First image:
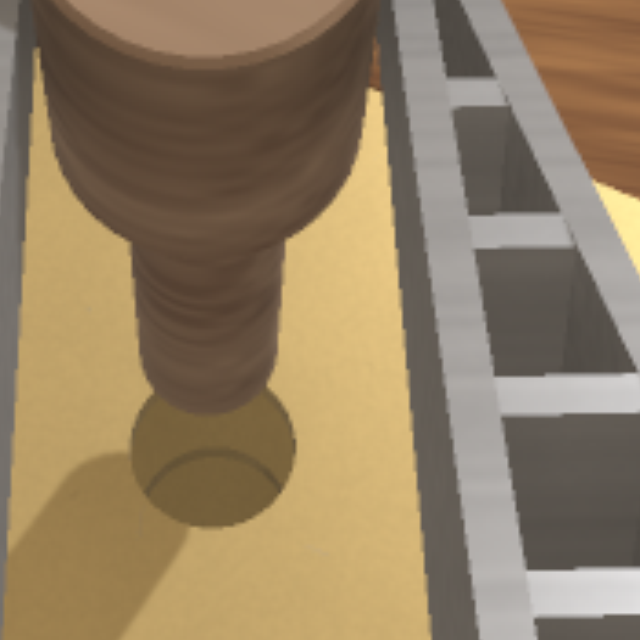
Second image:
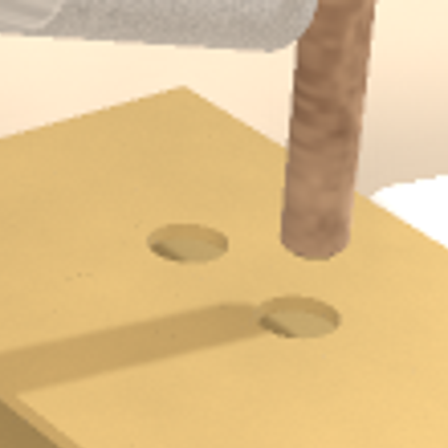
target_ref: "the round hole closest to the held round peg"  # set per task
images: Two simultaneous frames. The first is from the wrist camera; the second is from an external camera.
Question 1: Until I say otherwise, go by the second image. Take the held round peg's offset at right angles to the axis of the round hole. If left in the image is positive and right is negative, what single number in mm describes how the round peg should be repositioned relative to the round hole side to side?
+1.3 mm
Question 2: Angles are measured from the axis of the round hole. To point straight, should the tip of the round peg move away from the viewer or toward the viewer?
toward
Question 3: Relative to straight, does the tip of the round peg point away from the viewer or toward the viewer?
away
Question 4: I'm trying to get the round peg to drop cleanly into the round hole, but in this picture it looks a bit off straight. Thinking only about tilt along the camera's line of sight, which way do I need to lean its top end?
Away from the camera
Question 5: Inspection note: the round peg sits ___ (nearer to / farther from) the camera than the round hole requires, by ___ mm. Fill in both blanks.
Farther from, 4.1 mm
